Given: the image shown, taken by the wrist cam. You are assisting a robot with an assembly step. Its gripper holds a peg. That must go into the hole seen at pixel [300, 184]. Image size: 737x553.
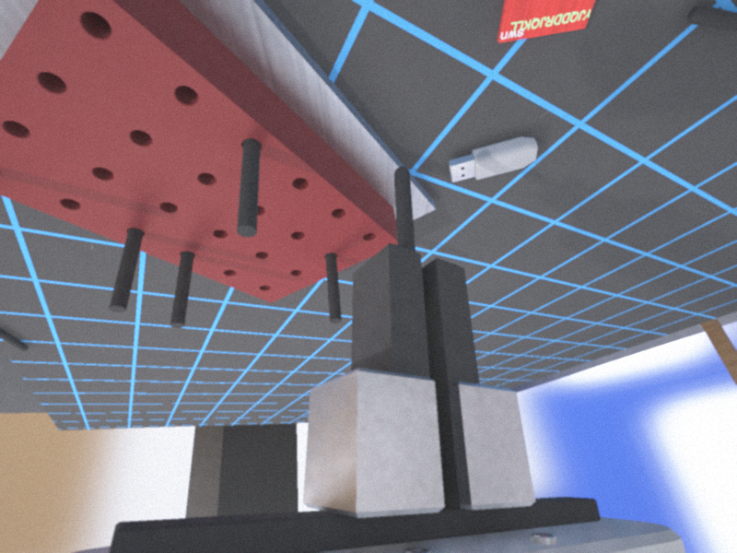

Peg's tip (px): (401, 168)
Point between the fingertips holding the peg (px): (407, 265)
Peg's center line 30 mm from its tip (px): (405, 236)
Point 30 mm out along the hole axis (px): (302, 245)
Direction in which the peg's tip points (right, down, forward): [0.00, -0.89, 0.46]
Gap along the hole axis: 7.8 mm
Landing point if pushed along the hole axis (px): (398, 154)
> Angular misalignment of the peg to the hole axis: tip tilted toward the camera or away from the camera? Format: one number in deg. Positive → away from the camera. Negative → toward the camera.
-2
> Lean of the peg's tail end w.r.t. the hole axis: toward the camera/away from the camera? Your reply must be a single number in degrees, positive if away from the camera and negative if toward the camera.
2
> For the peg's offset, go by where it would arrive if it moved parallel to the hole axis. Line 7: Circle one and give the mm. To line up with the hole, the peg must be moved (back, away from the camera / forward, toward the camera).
Back, away from the camera, 10.3 mm
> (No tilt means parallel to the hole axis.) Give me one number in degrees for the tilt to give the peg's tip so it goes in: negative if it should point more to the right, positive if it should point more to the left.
+6°
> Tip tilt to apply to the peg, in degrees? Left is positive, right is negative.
+6°
